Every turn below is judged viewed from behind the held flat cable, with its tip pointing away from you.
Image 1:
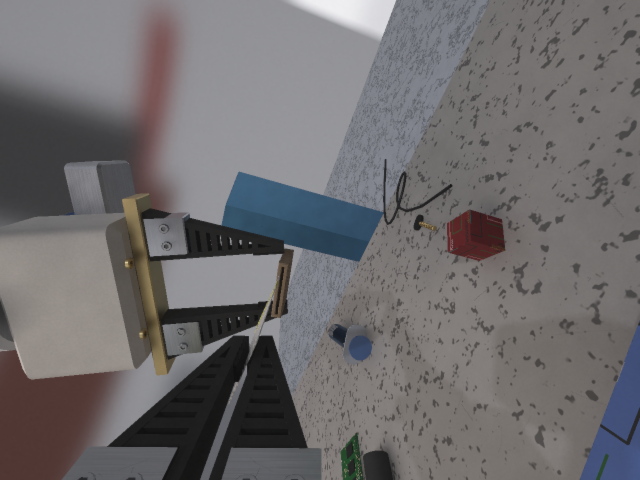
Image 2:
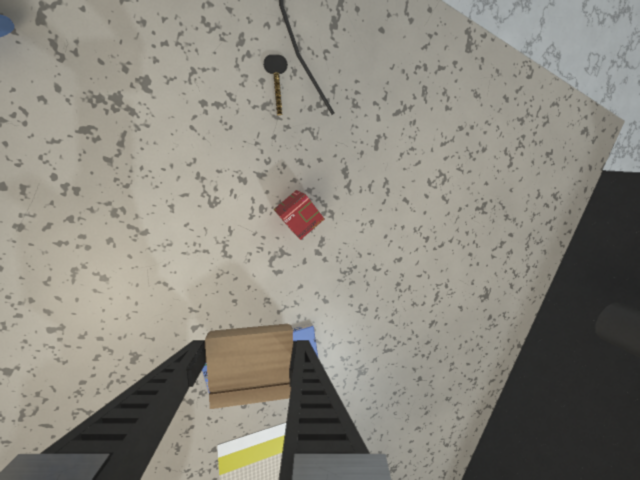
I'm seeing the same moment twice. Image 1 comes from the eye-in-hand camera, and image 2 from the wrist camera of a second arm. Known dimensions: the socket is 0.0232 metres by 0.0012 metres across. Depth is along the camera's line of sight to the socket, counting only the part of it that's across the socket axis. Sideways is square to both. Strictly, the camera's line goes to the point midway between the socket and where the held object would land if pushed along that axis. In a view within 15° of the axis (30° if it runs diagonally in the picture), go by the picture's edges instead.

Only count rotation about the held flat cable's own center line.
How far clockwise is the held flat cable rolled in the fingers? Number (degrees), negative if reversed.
24
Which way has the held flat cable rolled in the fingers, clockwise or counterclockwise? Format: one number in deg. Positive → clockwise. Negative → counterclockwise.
24
